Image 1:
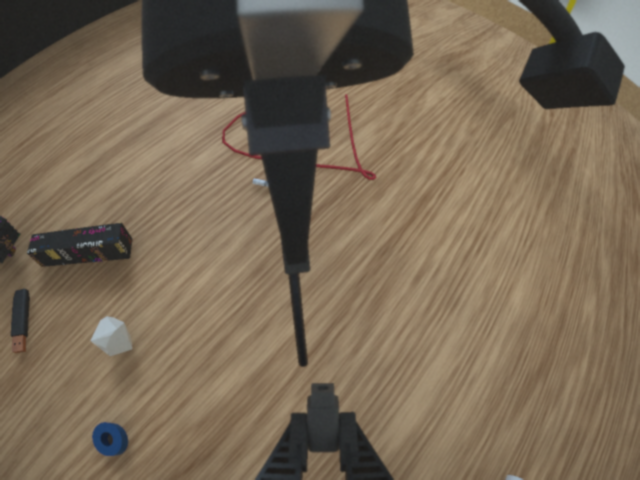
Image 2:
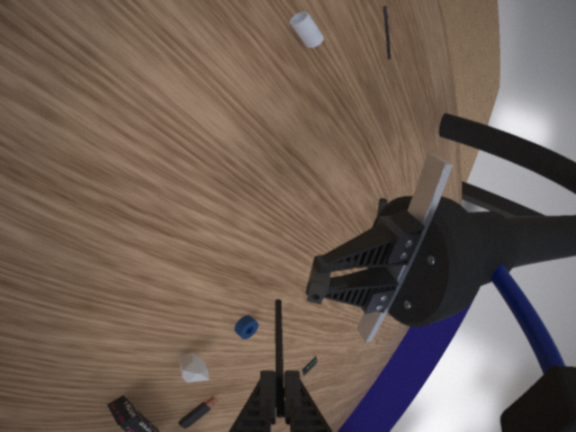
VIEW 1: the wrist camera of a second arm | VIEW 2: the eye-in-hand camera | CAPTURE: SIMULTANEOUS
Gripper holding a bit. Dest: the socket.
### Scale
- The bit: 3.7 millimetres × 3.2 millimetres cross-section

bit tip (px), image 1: (303, 364)
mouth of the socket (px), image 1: (322, 387)
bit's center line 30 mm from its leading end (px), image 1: (295, 294)
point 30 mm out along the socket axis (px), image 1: (321, 301)
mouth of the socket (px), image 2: (315, 297)
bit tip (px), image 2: (278, 300)
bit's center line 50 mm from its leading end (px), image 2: (280, 397)
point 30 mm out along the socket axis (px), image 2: (305, 347)
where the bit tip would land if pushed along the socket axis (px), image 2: (278, 299)
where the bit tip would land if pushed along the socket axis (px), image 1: (303, 368)
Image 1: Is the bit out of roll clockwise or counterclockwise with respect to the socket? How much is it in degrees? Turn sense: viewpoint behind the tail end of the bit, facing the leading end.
Can't tell exactly from this view: somewhere between 3° clockwise and 26° counterclockwise. I'd look again from closer, or from another side.
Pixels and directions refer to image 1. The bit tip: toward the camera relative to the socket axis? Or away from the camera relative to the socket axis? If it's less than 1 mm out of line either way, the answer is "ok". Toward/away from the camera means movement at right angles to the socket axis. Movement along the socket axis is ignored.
away
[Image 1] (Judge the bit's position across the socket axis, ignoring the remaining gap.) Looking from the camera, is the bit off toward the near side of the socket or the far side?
Far side
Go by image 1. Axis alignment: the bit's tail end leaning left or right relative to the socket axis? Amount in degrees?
left, 3°
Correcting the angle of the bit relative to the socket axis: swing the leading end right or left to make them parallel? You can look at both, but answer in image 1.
left
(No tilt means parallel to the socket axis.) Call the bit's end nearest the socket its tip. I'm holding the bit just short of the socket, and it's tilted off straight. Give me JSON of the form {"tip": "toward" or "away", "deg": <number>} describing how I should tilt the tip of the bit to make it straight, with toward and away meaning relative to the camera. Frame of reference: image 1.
{"tip": "toward", "deg": 14}
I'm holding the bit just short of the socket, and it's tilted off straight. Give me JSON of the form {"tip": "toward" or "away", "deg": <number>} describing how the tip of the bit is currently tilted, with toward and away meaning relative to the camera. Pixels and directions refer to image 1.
{"tip": "away", "deg": 14}
